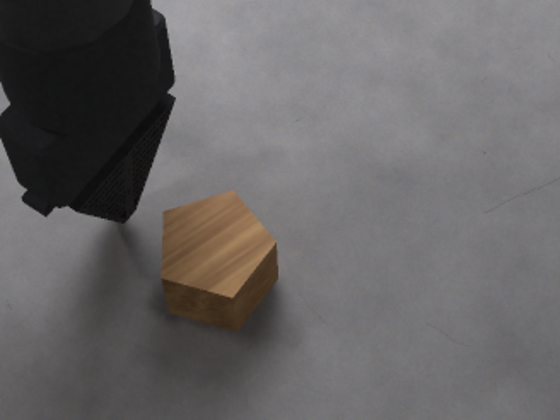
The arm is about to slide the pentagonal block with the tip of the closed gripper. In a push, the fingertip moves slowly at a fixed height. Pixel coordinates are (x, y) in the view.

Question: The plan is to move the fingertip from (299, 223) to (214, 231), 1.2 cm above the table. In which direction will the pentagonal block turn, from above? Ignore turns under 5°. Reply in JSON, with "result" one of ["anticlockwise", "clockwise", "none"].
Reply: {"result": "anticlockwise"}
